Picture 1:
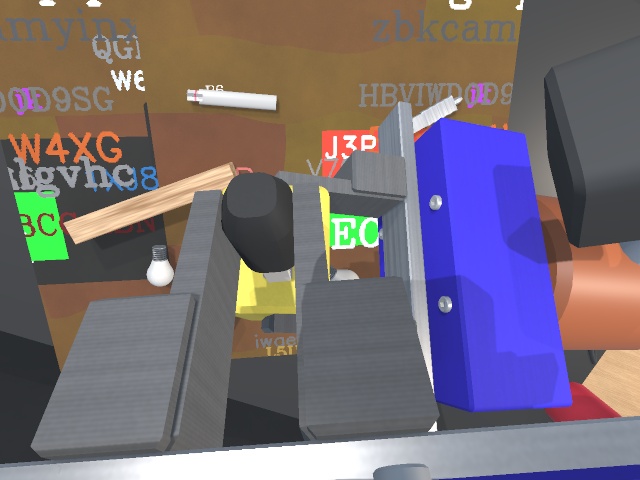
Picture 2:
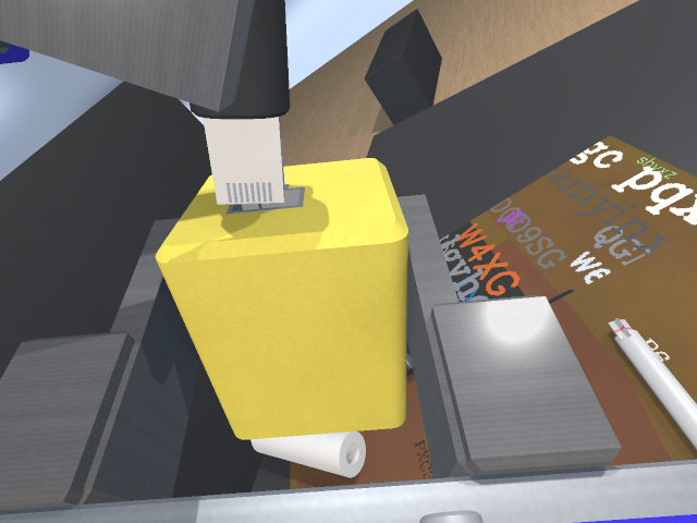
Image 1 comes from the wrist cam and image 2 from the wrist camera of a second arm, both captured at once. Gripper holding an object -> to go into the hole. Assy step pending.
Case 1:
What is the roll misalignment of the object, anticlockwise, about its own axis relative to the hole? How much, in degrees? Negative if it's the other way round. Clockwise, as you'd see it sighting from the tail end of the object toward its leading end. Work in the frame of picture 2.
5
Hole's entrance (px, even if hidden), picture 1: [278, 255]
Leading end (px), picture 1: [279, 263]
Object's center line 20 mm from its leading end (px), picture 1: [268, 237]
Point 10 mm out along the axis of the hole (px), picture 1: [275, 247]
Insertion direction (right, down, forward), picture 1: [-0.01, 0.26, 0.96]
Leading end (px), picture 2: [252, 197]
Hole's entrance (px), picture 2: [267, 200]
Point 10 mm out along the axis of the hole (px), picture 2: [255, 146]
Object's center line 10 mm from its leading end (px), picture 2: [246, 142]
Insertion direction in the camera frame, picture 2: [0.09, 0.82, 0.57]
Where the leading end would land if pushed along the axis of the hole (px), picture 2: [253, 202]
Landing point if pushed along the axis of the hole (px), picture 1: [279, 263]

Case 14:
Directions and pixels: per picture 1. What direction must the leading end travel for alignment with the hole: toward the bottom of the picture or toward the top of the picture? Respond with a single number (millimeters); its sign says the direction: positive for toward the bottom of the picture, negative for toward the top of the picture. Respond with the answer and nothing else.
-2.4
